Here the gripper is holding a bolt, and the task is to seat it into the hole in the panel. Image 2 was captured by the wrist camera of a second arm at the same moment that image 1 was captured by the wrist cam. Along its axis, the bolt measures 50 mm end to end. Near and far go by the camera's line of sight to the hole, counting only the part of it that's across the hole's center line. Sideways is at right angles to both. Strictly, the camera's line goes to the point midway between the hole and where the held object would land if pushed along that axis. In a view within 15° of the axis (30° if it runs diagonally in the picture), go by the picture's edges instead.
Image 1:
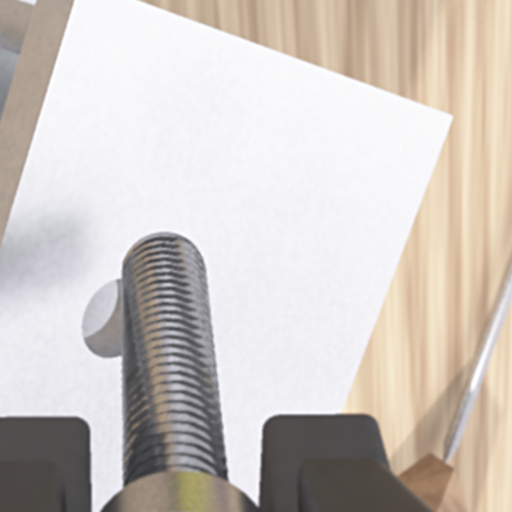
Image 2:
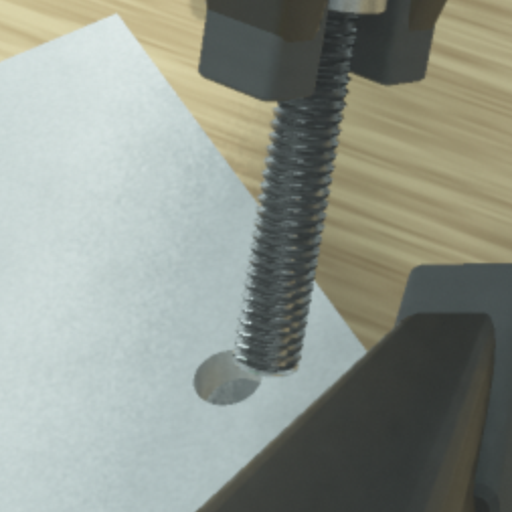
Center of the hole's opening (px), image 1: [116, 318]
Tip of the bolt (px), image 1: [163, 268]
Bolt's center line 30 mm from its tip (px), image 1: [173, 439]
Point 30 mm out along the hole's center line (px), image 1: [315, 431]
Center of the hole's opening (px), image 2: [228, 377]
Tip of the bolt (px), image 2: [265, 364]
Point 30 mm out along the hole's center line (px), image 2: [170, 214]
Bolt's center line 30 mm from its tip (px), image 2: [307, 120]
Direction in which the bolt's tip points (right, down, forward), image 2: [-0.24, 0.91, 0.34]
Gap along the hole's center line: 8 mm
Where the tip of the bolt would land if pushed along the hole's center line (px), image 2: [278, 404]
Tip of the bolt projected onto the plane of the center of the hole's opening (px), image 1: [114, 243]
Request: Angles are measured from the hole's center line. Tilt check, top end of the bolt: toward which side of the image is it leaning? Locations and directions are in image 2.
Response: Right
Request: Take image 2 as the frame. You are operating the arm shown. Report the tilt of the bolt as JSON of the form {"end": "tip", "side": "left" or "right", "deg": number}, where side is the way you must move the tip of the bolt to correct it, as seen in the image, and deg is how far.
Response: {"end": "tip", "side": "right", "deg": 25}
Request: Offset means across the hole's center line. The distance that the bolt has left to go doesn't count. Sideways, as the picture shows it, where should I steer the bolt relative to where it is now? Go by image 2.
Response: Further left
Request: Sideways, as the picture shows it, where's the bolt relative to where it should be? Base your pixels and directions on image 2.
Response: Too far right
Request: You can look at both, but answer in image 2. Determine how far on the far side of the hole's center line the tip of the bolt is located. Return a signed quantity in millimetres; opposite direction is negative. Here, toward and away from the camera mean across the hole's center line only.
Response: -6
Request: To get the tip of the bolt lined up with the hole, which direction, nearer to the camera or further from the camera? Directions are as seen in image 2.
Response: Further
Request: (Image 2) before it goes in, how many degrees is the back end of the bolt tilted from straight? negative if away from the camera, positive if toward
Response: -25°
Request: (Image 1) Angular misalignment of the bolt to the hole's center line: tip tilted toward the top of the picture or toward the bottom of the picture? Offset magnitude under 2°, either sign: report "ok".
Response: Up
